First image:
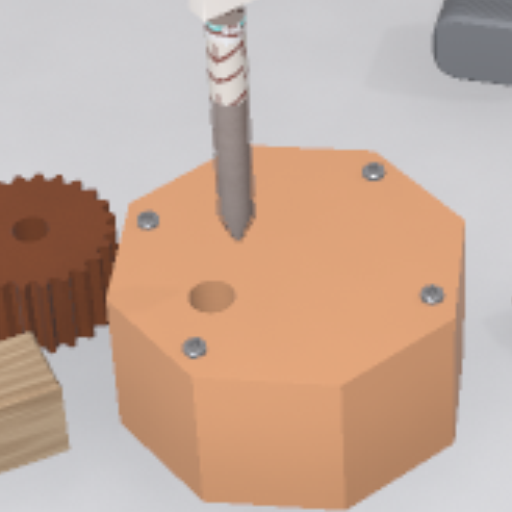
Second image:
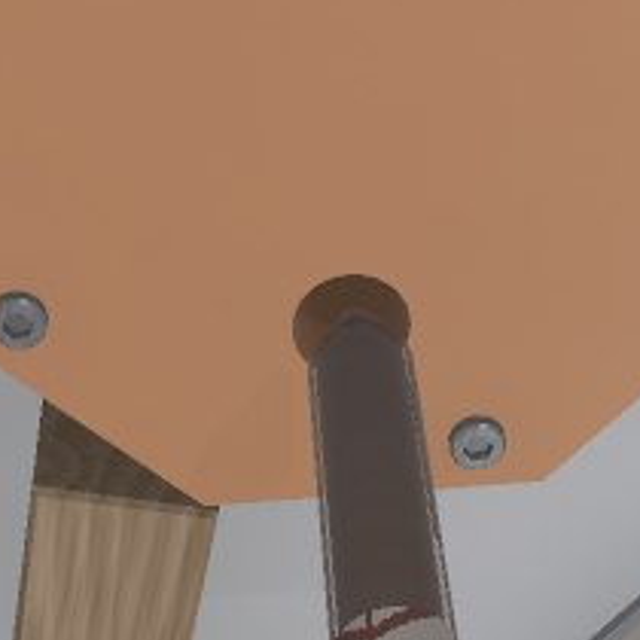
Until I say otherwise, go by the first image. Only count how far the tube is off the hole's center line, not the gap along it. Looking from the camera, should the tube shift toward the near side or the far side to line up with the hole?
Near side

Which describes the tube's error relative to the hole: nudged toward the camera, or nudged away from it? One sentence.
It's nudged away from the camera.

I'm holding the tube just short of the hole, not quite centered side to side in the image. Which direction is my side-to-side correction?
Leftward.

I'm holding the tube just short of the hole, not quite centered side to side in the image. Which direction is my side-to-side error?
Rightward.
